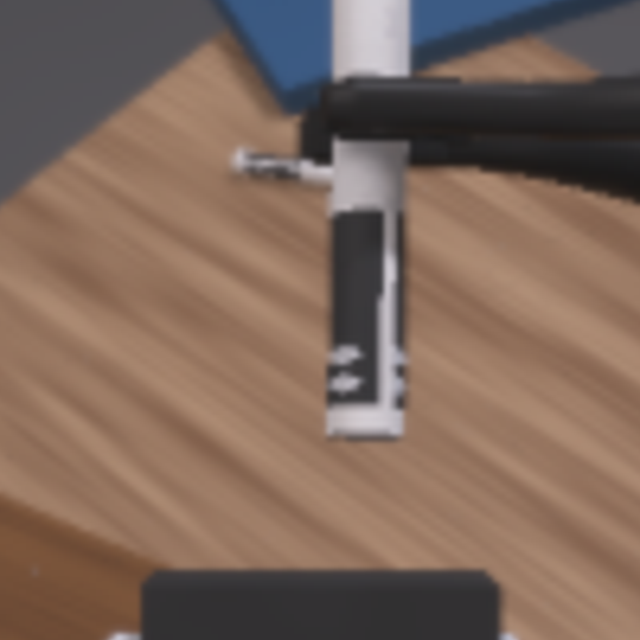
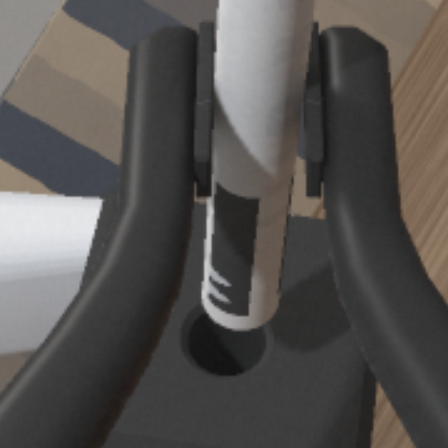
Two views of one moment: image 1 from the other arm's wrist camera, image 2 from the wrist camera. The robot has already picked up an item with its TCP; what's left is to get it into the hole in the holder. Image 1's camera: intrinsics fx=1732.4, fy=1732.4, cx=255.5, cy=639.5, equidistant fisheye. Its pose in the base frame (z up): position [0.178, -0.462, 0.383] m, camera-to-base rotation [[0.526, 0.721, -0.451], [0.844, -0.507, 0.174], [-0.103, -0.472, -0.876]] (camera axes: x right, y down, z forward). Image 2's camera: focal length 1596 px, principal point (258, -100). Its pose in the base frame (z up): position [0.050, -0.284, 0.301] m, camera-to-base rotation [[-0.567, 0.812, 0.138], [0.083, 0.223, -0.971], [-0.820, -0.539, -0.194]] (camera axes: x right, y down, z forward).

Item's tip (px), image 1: (365, 436)
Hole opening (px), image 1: (333, 568)
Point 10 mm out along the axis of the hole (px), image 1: (333, 456)
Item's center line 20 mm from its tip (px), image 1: (369, 221)
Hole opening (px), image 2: (227, 336)
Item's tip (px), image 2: (240, 295)
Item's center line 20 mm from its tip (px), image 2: (252, 164)
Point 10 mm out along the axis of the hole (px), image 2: (228, 277)
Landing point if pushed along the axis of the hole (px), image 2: (238, 365)
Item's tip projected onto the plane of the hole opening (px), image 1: (365, 568)
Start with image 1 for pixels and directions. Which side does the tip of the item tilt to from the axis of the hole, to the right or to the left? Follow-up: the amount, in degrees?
1 degree left
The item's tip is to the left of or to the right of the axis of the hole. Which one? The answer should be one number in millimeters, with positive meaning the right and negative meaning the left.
3
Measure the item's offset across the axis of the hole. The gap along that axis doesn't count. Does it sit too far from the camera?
Yes.
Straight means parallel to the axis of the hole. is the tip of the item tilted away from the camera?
no
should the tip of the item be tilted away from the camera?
yes
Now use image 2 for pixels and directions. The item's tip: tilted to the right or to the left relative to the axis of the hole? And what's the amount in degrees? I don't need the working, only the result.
2 degrees left
